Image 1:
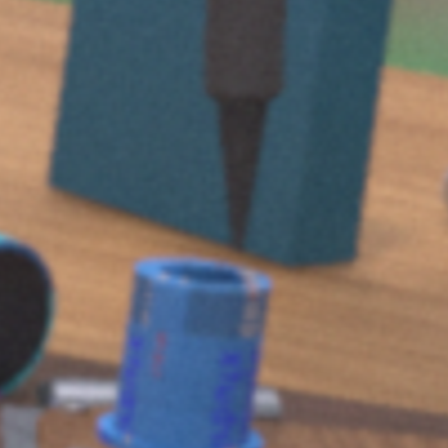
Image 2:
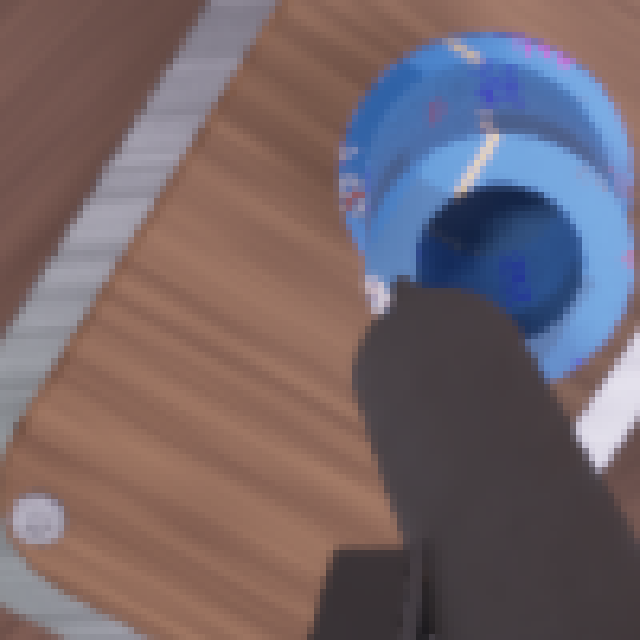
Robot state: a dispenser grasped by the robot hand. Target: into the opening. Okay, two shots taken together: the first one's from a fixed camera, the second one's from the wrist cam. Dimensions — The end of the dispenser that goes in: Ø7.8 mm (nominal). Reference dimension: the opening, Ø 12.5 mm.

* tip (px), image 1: (237, 251)
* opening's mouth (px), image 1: (203, 274)
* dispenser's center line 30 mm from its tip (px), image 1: (244, 42)
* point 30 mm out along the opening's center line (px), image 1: (232, 70)
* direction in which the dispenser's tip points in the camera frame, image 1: [-0.03, 1.00, -0.03]
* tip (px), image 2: (402, 285)
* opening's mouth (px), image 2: (499, 264)
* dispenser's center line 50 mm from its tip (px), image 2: (502, 511)
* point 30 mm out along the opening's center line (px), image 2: (521, 407)
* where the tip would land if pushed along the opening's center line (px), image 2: (401, 264)
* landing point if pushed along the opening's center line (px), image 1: (232, 286)
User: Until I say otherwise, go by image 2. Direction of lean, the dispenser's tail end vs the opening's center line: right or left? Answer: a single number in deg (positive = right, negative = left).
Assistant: 6
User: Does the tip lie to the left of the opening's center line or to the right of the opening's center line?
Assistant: left
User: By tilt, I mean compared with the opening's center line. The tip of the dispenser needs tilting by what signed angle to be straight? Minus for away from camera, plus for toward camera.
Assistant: +3°
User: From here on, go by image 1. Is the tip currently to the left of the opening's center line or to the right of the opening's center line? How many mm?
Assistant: right, 4.4 mm
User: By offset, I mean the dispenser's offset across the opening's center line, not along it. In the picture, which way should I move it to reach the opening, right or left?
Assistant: left
